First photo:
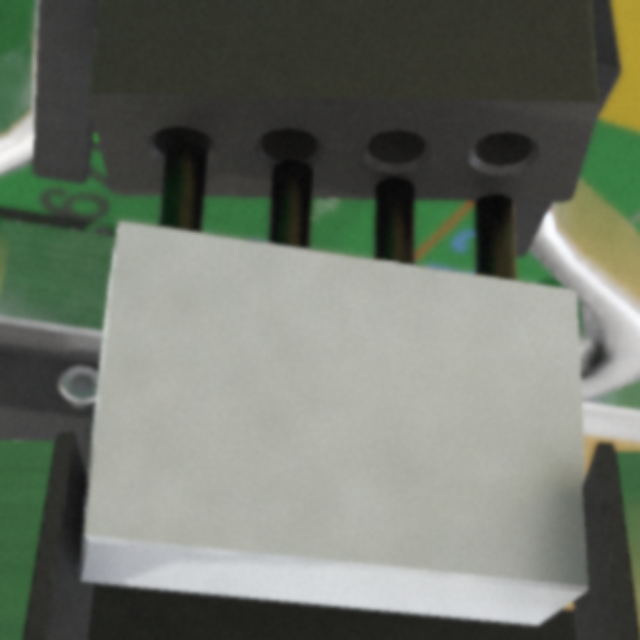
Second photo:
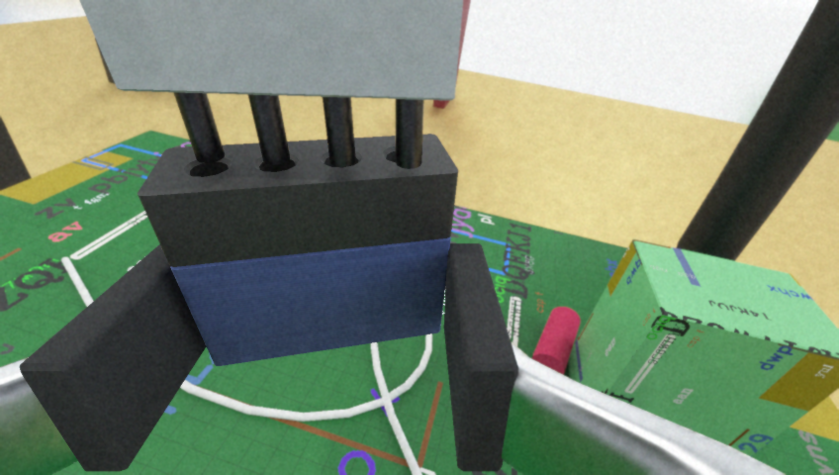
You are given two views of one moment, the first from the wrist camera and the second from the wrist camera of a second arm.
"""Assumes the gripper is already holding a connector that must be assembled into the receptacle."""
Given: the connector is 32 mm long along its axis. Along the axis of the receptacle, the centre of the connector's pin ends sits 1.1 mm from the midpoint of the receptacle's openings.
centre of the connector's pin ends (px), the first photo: (344, 180)
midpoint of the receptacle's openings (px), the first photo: (342, 151)
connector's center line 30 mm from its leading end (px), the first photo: (332, 556)
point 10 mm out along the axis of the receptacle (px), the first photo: (340, 266)
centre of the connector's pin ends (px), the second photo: (309, 159)
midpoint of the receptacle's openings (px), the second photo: (309, 159)
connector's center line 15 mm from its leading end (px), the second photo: (288, 21)
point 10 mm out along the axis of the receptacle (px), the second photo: (298, 78)
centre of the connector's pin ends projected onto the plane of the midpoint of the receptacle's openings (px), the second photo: (310, 167)
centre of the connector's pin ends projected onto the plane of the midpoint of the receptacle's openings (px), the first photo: (344, 169)

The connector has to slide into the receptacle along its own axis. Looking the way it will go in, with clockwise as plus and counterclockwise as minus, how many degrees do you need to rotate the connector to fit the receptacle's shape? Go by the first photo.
-13°

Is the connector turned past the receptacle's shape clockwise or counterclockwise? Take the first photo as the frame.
clockwise

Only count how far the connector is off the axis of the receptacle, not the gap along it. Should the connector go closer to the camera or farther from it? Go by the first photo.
Closer

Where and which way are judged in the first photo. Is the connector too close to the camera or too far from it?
Too far

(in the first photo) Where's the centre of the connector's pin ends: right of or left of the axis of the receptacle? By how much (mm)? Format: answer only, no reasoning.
0 mm

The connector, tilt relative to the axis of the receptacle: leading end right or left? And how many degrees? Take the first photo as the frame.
right, 1 deg

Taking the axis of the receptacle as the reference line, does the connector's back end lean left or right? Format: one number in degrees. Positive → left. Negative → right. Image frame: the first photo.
1

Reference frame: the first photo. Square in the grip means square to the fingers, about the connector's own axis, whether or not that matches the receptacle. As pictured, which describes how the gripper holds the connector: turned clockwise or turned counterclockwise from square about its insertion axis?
It's held turned clockwise from square.

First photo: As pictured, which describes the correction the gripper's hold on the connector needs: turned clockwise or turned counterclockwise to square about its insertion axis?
It needs to be turned counterclockwise.

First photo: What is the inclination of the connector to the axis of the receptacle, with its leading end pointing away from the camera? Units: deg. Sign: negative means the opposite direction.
-1

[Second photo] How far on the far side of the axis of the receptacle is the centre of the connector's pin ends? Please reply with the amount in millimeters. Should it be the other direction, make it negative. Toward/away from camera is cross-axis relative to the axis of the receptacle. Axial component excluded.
-2
